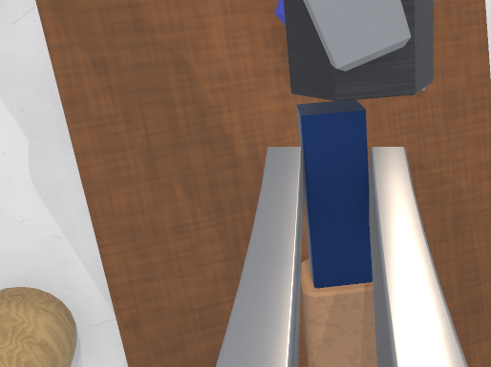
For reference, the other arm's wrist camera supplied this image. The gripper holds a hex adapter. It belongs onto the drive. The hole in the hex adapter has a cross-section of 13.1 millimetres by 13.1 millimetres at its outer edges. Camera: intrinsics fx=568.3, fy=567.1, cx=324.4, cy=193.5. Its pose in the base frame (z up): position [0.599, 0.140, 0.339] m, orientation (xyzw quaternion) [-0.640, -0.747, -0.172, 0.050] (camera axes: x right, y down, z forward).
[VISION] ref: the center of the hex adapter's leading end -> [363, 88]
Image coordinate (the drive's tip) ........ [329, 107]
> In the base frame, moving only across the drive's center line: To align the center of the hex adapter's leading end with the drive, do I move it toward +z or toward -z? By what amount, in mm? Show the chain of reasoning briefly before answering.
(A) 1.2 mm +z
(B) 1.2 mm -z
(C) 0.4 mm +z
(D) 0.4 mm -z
Move to the right ≈ -6.9 mm, along [-0.23, 0.92, 0.33]
Move away from the viewer ≈ -1.1 mm, along [-0.19, 0.29, -0.94]
z: -6.9 × 0.33 + -1.1 × -0.94 = -1.2 mm
=> B
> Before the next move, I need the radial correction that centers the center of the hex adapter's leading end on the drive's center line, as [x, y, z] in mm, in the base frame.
[1.8, -6.6, -1.2]
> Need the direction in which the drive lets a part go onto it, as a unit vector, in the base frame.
[0.95, 0.28, -0.10]
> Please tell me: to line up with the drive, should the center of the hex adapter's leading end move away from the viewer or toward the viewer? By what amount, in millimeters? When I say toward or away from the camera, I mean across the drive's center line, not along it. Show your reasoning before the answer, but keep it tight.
Leading end at [363, 88], drive at [329, 107]
Gap along the axis ≈ 3.1 mm
Pushed straight on, it lands at [363, 104]
Its miss has a component of 1.0 px away from the viewer
Scale that way ≈ 0.9 px/mm
Offset = 1.0 / 0.9 = 1.1 mm
=> Toward, 1.1 mm
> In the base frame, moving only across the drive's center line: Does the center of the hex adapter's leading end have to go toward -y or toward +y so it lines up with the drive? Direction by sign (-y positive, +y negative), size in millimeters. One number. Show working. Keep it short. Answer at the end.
Move to the right ≈ -6.9 mm, along [-0.23, 0.92, 0.33]
Move away from the viewer ≈ -1.1 mm, along [-0.19, 0.29, -0.94]
y: -6.9 × 0.92 + -1.1 × 0.29 = -6.7 mm
=> 6.7
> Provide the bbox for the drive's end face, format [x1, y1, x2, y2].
[296, 99, 366, 115]
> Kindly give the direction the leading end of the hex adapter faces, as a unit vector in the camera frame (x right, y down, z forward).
[0.06, 0.94, 0.33]
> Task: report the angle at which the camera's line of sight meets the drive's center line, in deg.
80 degrees
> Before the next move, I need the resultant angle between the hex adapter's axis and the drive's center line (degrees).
0 degrees
